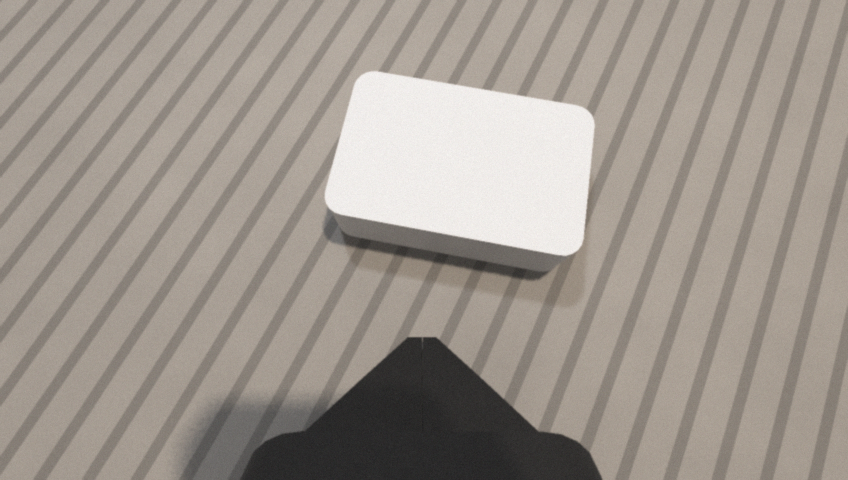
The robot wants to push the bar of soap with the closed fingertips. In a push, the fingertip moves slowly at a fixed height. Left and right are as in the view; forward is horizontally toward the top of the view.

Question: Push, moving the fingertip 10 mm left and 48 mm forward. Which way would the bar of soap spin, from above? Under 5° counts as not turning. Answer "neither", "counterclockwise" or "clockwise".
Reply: clockwise
